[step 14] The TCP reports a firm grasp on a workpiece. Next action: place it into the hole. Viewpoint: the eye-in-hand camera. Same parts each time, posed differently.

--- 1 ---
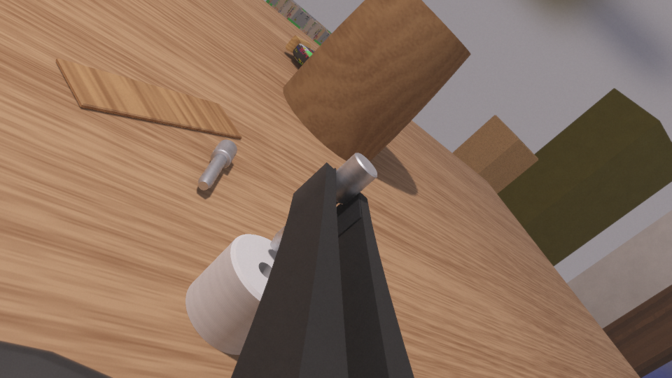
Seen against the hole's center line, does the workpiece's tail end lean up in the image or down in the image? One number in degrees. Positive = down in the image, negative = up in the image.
2

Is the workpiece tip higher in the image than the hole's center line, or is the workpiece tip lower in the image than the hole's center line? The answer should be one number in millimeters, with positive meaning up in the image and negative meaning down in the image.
3.9

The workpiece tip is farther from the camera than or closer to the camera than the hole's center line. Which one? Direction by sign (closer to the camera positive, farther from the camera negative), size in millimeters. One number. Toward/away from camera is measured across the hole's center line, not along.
-9.8
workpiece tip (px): (274, 247)
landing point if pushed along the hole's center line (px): (269, 251)

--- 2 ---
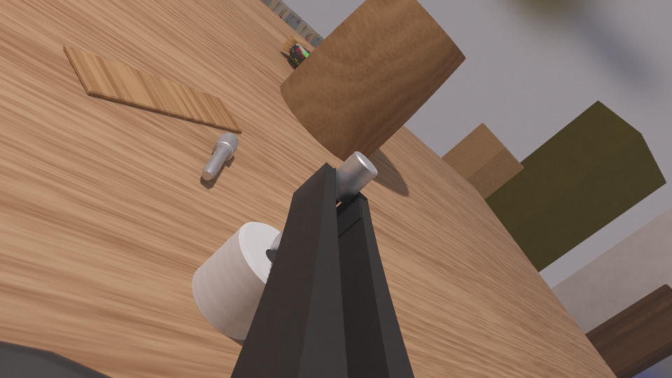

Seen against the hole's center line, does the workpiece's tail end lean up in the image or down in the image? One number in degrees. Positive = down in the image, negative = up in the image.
-1

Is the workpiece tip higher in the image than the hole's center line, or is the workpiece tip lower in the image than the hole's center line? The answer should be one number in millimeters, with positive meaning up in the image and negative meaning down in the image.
1.3

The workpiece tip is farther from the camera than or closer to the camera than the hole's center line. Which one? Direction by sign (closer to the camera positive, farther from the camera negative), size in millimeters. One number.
-3.6
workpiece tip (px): (275, 250)
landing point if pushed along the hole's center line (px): (274, 250)

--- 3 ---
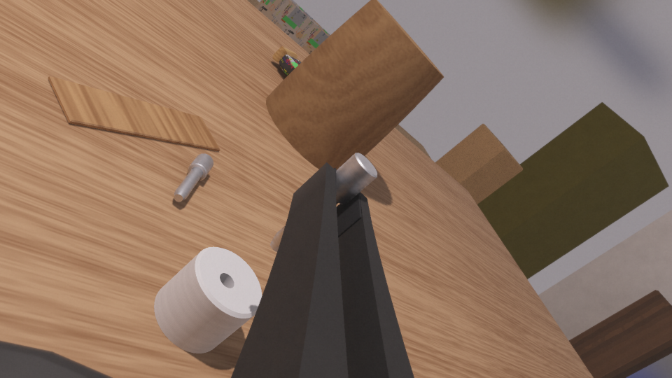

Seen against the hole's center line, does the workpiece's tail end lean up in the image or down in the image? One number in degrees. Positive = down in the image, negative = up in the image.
-1

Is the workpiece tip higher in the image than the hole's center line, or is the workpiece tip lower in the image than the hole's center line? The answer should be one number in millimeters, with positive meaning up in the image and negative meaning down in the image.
-2.2

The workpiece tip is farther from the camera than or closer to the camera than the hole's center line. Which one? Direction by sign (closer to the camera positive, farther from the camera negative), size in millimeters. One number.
4.7
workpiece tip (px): (274, 247)
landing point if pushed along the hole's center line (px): (225, 290)

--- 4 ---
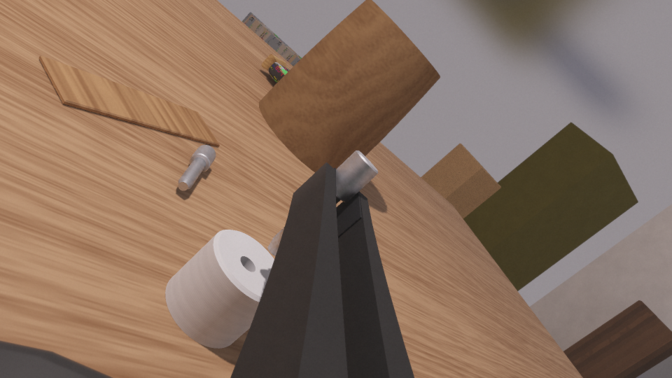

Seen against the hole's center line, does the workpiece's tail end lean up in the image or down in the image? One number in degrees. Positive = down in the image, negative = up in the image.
-1

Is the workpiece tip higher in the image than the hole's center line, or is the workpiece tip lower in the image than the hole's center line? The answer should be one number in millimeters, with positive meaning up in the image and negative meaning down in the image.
-2.4

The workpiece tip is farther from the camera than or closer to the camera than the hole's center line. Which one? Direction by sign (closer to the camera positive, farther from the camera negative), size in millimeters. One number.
-2.1
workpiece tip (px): (272, 251)
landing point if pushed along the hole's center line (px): (255, 267)

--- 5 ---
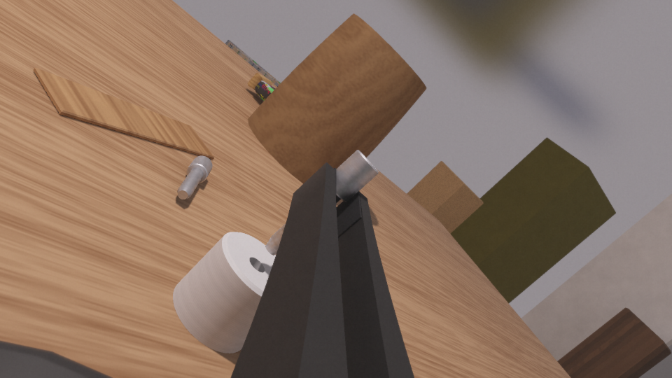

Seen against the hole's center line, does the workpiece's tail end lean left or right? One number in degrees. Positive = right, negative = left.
3

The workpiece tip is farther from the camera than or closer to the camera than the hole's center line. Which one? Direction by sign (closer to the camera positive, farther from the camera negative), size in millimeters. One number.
-1.6
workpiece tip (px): (269, 250)
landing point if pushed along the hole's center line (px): (257, 262)

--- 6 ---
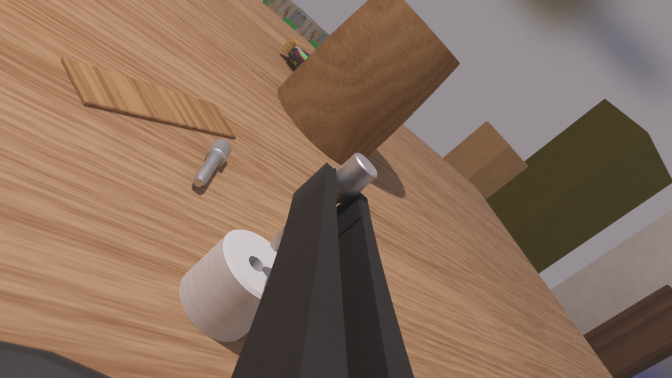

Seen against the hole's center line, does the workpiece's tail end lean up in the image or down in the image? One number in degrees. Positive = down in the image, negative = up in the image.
0

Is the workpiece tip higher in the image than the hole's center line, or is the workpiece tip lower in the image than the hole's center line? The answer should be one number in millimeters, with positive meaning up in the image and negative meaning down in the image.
0.0

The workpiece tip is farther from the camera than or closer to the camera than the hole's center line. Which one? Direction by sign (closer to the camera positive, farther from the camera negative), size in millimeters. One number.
0.0
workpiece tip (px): (274, 247)
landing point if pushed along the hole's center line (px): (256, 263)

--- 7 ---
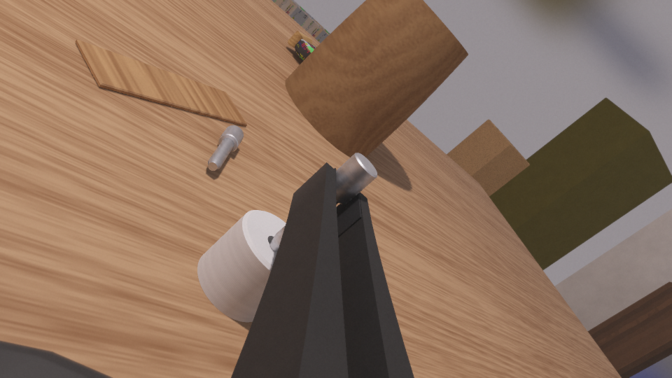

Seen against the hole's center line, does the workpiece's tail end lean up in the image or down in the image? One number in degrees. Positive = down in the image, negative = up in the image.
0

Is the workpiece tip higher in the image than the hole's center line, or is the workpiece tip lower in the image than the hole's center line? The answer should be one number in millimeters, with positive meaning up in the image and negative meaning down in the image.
-0.9

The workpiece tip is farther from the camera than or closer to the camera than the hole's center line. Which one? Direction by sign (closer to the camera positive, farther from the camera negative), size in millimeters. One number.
2.6
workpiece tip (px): (274, 247)
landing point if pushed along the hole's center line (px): (274, 247)
